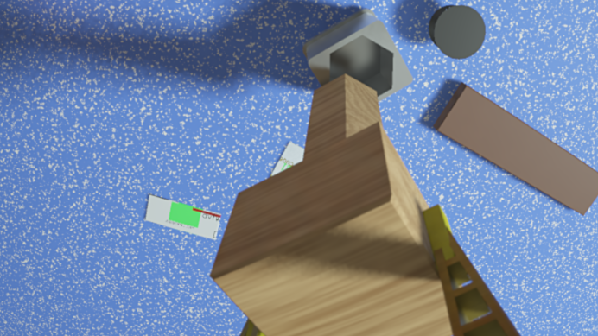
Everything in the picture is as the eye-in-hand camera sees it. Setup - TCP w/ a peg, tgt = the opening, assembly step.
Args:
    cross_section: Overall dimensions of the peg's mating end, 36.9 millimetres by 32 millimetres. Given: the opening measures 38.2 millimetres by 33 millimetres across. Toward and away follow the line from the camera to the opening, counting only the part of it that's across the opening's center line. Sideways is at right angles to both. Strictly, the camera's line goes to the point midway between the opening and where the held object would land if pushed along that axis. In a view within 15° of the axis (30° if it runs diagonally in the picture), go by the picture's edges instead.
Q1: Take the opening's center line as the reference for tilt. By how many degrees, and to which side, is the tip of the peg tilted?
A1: 7° to the right
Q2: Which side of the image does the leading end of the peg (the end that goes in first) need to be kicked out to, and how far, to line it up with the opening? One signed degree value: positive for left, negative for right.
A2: 7°
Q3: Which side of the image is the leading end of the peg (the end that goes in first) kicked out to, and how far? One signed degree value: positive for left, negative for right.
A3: -7°
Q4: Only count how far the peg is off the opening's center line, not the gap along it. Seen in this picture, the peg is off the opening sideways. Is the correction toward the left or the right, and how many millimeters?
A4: Toward the right, 16.0 mm
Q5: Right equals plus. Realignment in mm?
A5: 16.0 mm
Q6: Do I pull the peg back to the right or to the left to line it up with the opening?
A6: right
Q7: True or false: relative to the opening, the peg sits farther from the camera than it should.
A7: True
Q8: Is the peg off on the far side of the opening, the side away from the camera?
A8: Yes
